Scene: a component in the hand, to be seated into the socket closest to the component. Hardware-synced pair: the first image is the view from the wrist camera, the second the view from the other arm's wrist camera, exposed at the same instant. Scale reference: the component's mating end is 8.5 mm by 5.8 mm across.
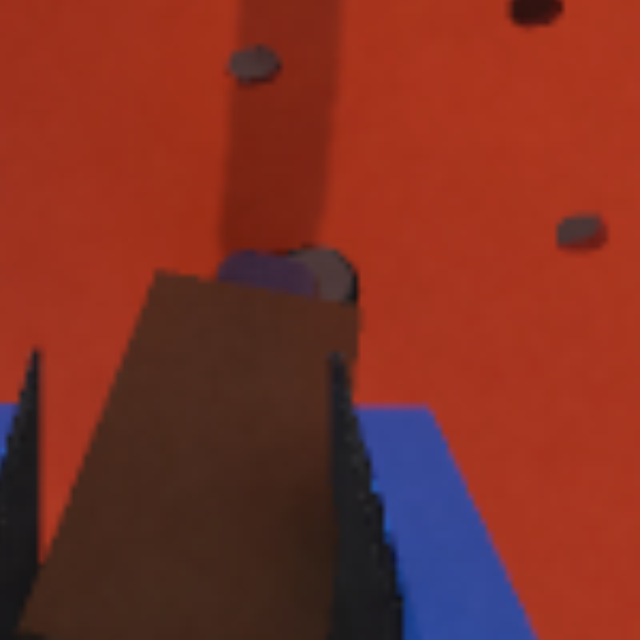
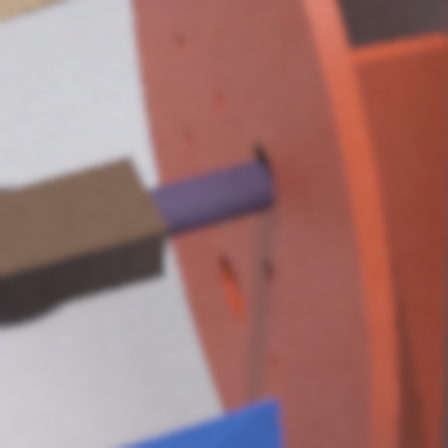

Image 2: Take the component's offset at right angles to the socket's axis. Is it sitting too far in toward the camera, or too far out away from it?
Too far in toward the camera
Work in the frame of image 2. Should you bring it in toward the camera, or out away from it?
Out away from it
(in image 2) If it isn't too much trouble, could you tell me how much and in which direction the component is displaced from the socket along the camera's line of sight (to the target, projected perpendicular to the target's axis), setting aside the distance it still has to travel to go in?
2 mm toward the camera
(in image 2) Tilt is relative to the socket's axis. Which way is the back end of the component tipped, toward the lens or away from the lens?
Toward the lens
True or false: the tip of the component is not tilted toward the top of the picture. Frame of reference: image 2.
False
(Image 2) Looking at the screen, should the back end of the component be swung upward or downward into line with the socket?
upward
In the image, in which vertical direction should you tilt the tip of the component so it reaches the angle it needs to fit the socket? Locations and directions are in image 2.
Down
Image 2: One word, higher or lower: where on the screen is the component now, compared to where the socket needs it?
lower
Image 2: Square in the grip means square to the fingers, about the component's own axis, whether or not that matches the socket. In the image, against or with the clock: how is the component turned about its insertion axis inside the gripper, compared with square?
with the clock
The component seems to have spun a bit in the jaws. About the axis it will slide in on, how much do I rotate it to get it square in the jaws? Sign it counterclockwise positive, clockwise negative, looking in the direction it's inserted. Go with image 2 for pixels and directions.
8°
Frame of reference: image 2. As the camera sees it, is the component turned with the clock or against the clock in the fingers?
with
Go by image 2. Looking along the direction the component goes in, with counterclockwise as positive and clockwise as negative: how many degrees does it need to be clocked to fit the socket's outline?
20°
